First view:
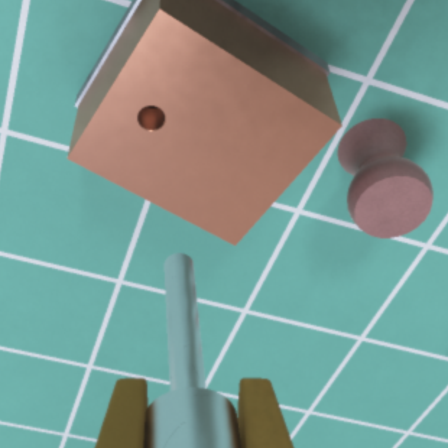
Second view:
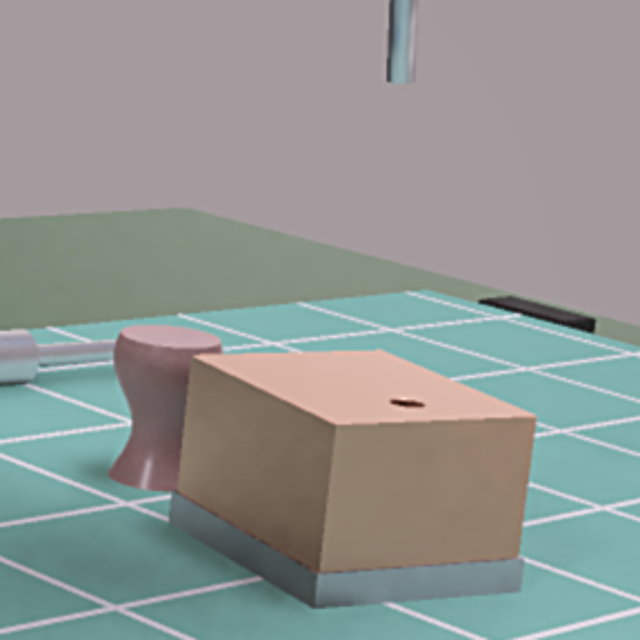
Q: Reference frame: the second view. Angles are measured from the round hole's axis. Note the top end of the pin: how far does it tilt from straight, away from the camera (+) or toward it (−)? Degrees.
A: -3.4°
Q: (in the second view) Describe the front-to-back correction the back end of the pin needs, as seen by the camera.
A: Leaning away from the camera
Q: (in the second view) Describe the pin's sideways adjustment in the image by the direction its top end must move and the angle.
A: Right, 4.3°
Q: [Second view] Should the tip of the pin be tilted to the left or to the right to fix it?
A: The tip should be tilted to the left.
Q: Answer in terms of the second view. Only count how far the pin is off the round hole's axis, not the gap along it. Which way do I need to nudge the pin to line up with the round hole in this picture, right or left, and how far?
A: Right, 10 mm
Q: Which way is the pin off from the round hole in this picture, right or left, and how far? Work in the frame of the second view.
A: Left, 10 mm
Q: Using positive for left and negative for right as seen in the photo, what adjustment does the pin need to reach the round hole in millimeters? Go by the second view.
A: -10 mm
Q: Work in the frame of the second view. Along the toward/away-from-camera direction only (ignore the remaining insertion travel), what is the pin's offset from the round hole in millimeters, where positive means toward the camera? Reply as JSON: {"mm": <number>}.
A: {"mm": 2}
